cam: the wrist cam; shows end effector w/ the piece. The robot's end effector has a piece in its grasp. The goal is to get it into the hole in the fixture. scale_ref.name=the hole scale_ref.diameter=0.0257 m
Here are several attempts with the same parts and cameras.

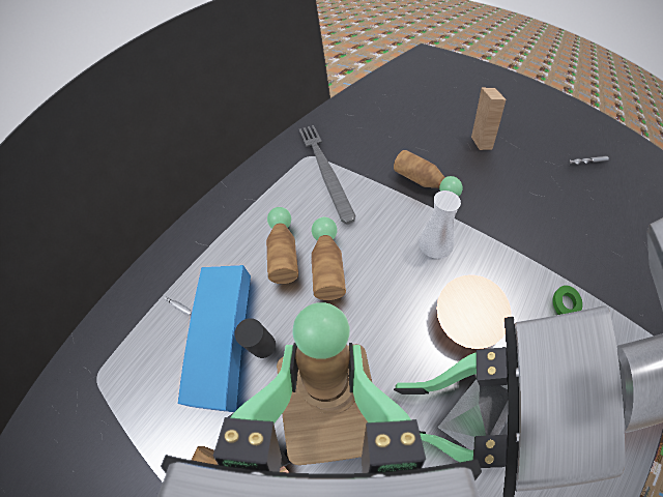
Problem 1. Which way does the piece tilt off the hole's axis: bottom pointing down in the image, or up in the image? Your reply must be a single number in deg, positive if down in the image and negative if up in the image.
8

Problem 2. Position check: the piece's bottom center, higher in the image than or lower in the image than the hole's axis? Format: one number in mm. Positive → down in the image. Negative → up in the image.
0.6

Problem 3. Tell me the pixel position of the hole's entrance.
(326,379)

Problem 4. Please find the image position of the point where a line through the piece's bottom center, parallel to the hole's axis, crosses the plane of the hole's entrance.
(325,380)

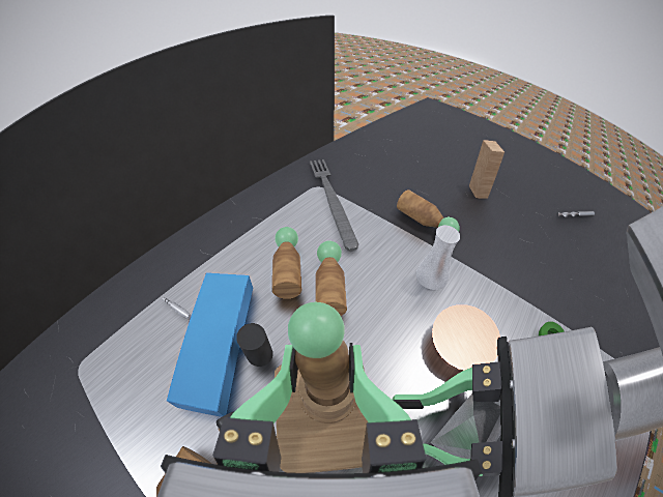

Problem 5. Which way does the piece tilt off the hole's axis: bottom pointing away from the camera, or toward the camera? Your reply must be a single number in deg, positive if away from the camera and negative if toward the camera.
0

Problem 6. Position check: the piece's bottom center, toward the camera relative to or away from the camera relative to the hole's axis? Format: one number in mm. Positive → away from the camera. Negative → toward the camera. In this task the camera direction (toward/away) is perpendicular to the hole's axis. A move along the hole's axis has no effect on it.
0.0

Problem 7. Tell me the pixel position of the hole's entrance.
(327,384)

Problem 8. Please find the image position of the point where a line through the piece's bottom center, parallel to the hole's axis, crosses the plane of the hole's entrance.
(327,384)

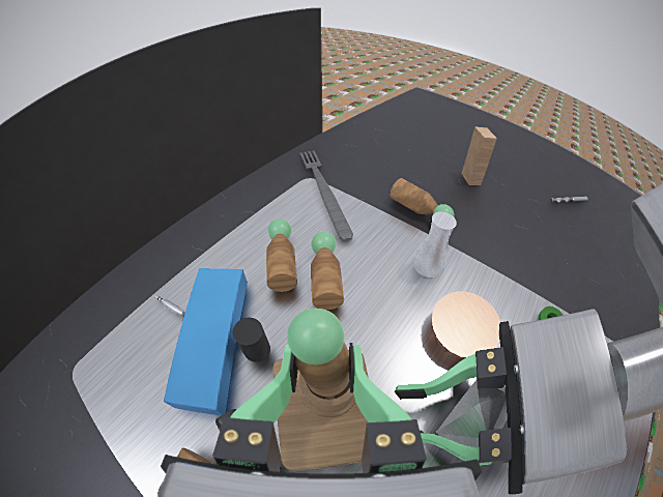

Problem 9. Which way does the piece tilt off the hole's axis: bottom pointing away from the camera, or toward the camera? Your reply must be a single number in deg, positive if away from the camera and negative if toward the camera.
3

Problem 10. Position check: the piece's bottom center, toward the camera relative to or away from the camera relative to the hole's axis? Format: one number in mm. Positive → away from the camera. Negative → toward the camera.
-0.1

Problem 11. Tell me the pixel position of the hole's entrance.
(328,377)

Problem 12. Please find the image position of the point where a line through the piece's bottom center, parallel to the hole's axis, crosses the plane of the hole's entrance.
(327,377)

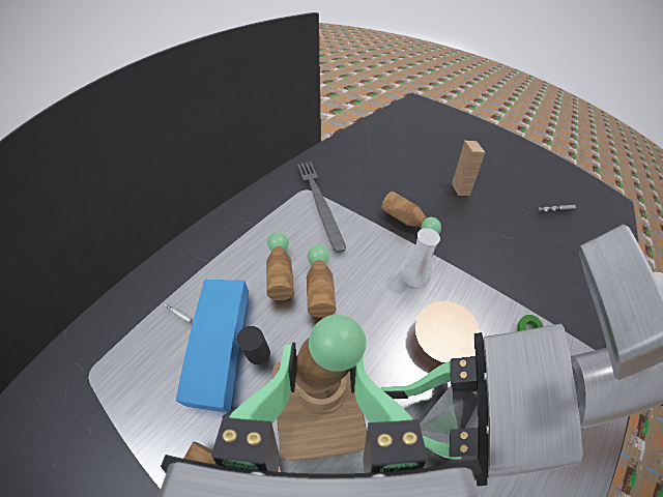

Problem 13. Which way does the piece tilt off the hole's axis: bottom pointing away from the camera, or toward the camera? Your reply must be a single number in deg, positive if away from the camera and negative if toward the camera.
8

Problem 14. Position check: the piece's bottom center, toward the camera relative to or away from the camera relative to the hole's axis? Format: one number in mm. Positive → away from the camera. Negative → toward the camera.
-4.2

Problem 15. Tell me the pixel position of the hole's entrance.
(320,380)

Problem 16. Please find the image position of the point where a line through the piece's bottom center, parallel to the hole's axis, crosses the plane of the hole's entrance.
(316,386)

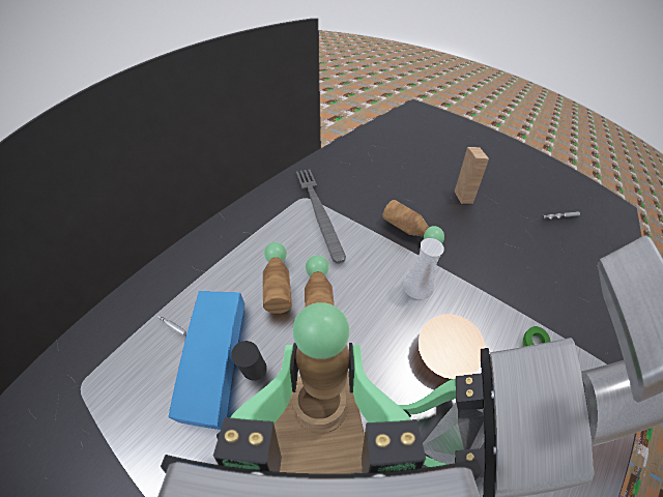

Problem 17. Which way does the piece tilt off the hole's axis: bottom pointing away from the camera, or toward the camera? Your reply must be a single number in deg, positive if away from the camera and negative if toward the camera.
0

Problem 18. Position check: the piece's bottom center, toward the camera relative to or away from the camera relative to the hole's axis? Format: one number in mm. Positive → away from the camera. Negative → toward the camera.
4.6

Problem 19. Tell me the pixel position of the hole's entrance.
(319,399)

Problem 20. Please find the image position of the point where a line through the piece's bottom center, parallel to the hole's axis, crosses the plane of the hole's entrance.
(325,391)

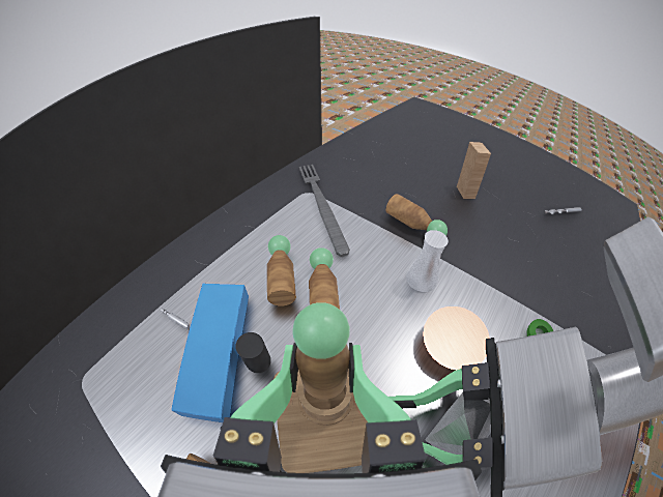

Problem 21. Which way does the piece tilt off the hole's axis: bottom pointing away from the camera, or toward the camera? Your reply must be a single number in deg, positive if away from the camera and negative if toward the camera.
0

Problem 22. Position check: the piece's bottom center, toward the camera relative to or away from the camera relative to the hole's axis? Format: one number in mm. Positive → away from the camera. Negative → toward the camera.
0.0

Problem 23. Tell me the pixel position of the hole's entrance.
(325,389)

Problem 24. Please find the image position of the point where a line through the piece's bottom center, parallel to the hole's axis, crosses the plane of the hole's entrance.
(325,389)
